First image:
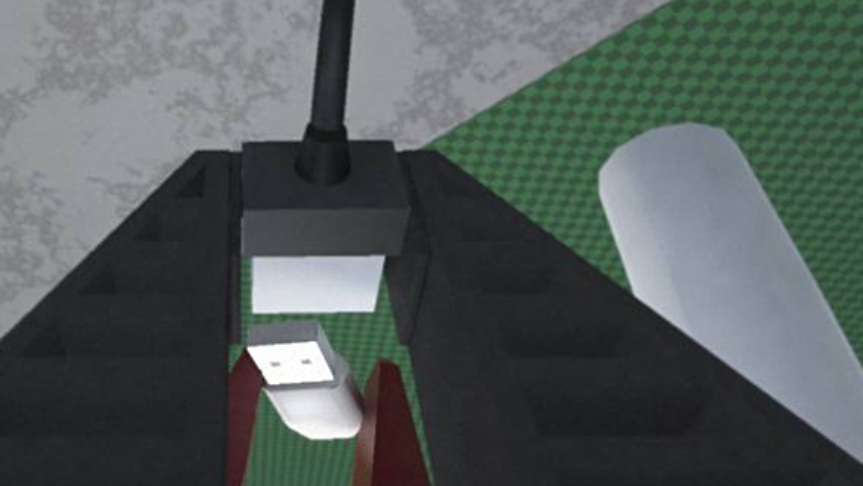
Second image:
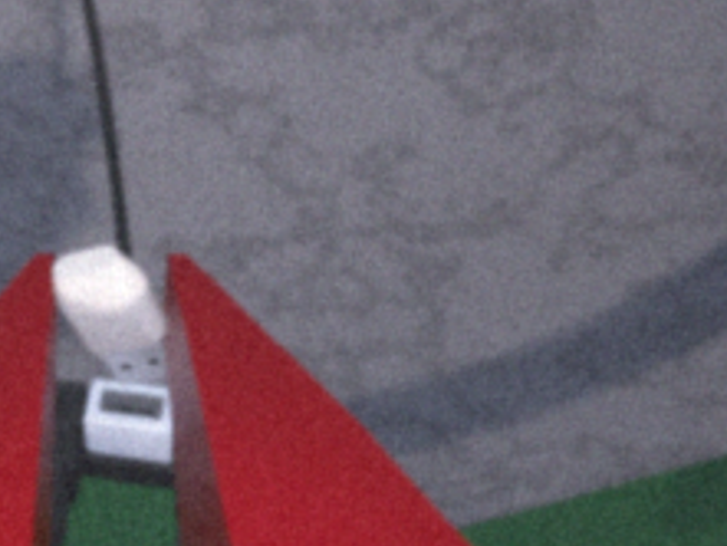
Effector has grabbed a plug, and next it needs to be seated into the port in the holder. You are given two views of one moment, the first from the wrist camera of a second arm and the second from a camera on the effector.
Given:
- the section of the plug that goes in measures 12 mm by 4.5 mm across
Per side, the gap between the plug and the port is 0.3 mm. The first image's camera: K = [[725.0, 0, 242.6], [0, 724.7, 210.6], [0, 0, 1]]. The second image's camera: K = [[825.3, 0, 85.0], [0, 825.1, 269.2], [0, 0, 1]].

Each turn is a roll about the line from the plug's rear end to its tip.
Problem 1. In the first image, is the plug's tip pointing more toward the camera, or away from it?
toward
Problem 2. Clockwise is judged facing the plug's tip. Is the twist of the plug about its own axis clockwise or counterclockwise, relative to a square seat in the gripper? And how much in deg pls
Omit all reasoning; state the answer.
counterclockwise, 4°
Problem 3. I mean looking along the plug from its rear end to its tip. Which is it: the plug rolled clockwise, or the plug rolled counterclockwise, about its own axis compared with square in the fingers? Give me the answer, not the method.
clockwise
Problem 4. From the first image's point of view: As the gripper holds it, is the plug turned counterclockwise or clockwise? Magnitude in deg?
counterclockwise, 4°
